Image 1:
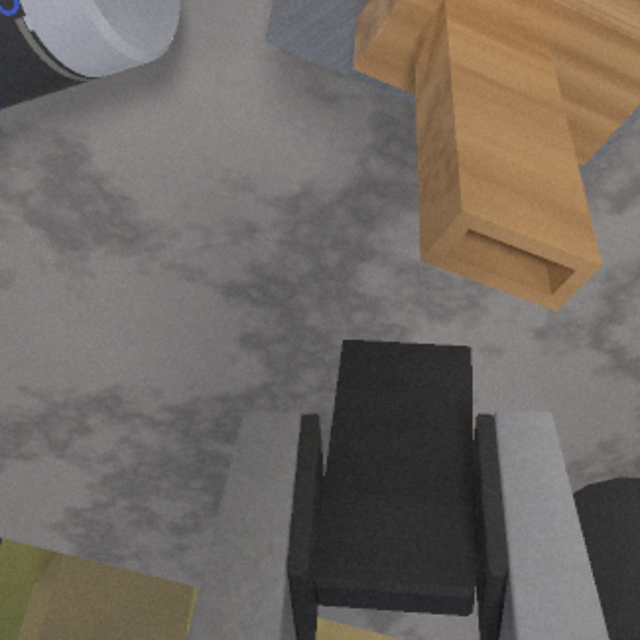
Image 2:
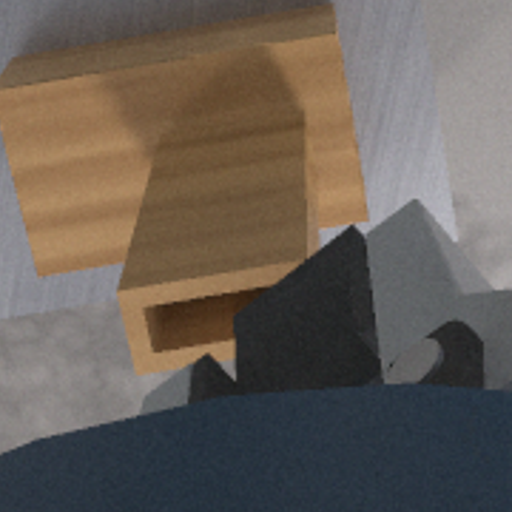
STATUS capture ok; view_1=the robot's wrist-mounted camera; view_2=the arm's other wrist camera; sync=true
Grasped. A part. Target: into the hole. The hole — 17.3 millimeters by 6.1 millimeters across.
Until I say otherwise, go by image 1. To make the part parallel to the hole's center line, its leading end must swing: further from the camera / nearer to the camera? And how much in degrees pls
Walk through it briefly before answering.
If it were straight, the part would be seen about 57° from end-on
It's seen about 55° from end-on
Its back end leans 57 - 55 = 2° nearer to the camera, so its leading end points further from the camera
Answer: Nearer, 2 degrees

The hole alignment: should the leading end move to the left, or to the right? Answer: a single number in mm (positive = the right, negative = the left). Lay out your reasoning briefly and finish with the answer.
Leading end at (407, 352), hole at (511, 263)
Gap along the axis ≈ 11.6 mm
Pushed straight in, it lands at (406, 273)
Its miss has a component of 105.7 px to the left
Scale that way ≈ 7.28 px/mm
Offset = 105.7 / 7.28 = 14.5 mm
Answer: 14.5

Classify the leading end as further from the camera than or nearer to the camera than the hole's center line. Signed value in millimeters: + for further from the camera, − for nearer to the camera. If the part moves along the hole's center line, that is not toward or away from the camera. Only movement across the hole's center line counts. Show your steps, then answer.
Image 1: leading end at (407, 352), hole at (511, 263)
Image 2: leading end at (306, 283), hole at (221, 317)
Let g be the gap along the axis, d the offset away from image 1's camera, and s the offset to the right in image 1
s ≈ -14.5 mm
In image 1 it looks 9.1 mm out along the axis: 0.79 g + 0.61 d + 0.04 s = 9.1
In image 2 it looks -4.3 mm out along the axis: 0.5 g - 0.56 d + 0.66 s = -4.3
Solving: g = 11.6 mm, d = 0.9 mm
Answer: 0.9

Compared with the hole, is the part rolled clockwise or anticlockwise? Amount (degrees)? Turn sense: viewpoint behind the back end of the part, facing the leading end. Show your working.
Across its leading end, its midline runs from (348, 348) to (465, 355)
Matched to the hole, that would run from (355, 330) to (457, 372)
So it's rolled about 29° anticlockwise
Answer: Anticlockwise, 29 degrees

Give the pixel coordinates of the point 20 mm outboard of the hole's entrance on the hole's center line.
(531, 407)

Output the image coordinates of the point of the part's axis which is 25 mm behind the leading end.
(394, 577)

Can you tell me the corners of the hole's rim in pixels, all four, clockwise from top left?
(468, 228), (576, 270), (551, 295), (445, 256)

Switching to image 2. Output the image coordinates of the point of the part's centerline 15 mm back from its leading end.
(319, 359)

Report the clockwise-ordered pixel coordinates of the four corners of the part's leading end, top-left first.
(241, 313), (351, 228), (372, 252), (263, 336)

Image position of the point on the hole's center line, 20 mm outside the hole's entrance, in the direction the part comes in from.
(209, 420)

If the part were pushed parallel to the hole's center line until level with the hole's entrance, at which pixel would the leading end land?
(306, 233)
